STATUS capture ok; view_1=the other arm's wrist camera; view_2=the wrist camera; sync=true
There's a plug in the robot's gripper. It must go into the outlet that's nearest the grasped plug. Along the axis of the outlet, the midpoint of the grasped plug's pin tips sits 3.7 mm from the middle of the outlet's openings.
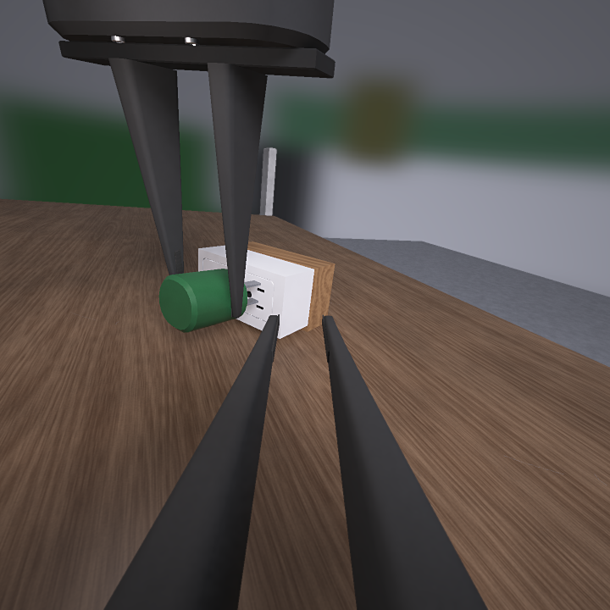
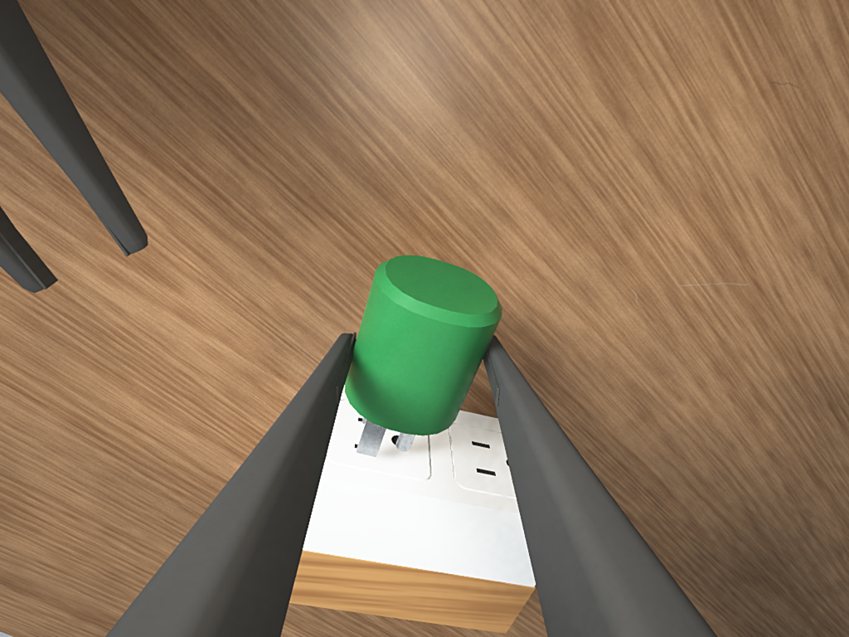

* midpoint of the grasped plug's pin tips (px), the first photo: [251, 289]
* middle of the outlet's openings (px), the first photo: [255, 296]
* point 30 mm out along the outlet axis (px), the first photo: [221, 306]
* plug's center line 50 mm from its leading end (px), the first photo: [188, 301]
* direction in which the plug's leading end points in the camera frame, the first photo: [0.58, -0.18, 0.79]
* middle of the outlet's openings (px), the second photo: [381, 437]
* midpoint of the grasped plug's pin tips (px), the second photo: [384, 442]
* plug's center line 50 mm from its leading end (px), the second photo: [431, 311]
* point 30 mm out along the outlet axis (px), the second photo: [406, 363]
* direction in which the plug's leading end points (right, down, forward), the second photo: [-0.29, 0.82, 0.50]
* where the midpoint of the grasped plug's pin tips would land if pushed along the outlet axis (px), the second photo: [381, 451]
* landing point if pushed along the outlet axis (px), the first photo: [255, 288]
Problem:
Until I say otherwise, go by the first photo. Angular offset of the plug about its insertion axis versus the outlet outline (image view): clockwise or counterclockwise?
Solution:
clockwise
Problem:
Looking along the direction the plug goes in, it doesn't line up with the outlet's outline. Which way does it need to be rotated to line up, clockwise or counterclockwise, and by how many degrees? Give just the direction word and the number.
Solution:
counterclockwise 3
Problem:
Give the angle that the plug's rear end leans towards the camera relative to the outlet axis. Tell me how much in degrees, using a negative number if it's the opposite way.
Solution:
+1
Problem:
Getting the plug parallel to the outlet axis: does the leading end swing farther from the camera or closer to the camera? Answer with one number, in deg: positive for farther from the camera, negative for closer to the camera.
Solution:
-1
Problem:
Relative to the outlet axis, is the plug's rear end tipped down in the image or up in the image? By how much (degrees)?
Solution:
up, 3°
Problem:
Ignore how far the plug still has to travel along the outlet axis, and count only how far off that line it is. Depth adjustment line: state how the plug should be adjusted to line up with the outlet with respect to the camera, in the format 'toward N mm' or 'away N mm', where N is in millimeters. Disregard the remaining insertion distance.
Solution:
away 3 mm
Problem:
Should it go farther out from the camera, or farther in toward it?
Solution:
Farther out from the camera, 3 mm.
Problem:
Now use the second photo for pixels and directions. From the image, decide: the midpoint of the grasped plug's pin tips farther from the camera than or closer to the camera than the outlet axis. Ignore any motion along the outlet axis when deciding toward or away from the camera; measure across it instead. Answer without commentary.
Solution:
closer
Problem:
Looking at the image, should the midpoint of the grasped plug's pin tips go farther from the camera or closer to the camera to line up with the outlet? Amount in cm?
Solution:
farther, 0.6 cm
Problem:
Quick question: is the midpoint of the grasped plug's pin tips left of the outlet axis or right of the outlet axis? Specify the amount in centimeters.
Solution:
right, 0.2 cm
